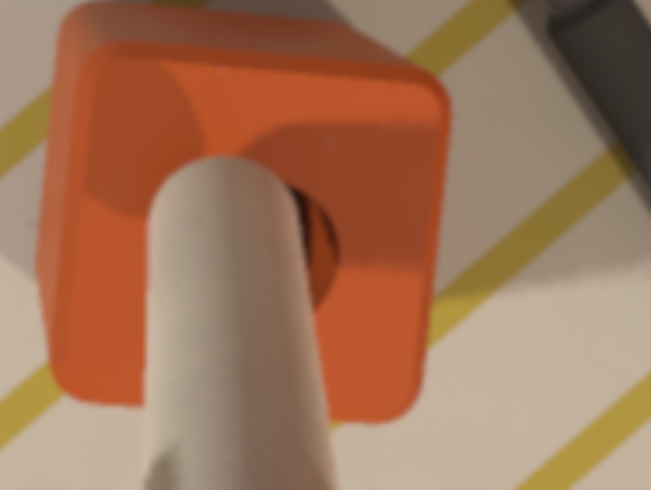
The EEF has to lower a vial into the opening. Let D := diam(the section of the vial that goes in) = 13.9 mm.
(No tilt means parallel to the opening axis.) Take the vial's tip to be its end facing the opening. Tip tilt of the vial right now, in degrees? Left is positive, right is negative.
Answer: -5°
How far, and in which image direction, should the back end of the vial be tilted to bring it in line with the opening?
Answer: 5° to the right
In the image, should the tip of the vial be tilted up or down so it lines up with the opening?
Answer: down
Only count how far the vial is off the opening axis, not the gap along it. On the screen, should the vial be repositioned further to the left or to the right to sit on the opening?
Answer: It should be repositioned further to the right.
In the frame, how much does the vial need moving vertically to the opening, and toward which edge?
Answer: 5.0 mm, toward the bottom edge
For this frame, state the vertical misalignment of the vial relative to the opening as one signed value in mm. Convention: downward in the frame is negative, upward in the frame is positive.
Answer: +5.0 mm
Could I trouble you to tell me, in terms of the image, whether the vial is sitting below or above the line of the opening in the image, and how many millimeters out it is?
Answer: Above, 5.0 mm
